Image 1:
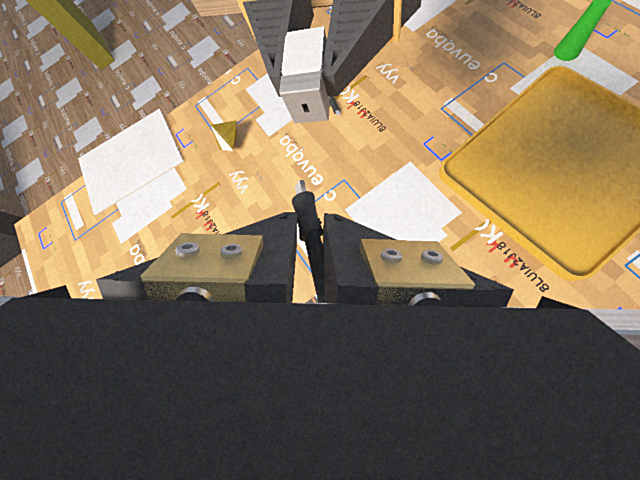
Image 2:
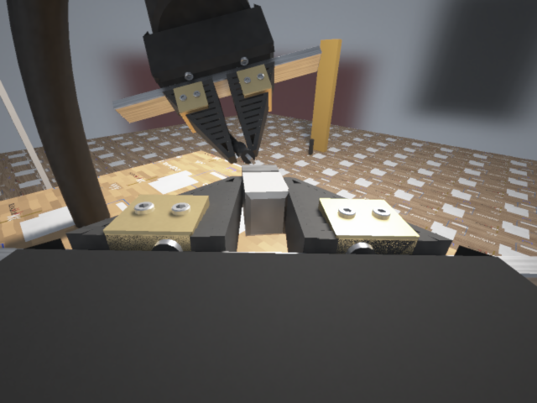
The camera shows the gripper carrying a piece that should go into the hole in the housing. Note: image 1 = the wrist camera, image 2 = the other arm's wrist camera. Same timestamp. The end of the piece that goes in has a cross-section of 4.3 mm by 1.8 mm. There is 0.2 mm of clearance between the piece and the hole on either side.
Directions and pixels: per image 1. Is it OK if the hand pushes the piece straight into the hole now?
Not yet. Swing the piece's back end 15° left and 12° away from the camera, pivoting on its tip. Turn it 39° counterclockwise, as seen from its back end. Then guide it straight in.

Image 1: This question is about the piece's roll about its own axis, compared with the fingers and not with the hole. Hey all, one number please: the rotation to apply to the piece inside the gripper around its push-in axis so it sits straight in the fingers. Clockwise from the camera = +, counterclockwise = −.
-22°

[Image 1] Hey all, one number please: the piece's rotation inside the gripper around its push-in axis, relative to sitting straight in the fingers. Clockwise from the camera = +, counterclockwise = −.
22°
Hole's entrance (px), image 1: (305, 108)
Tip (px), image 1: (299, 183)
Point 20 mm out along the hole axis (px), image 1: (301, 157)
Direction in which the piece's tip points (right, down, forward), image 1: [-0.22, -0.89, 0.39]
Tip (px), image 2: (252, 161)
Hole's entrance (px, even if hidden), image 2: (258, 183)
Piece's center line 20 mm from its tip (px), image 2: (239, 148)
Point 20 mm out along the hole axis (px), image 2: (254, 167)
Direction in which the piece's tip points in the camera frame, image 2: [0.43, 0.52, -0.74]
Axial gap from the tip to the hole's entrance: 30 mm
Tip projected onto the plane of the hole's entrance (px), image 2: (258, 183)
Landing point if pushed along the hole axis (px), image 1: (305, 108)

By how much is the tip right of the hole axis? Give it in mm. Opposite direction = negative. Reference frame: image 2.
0
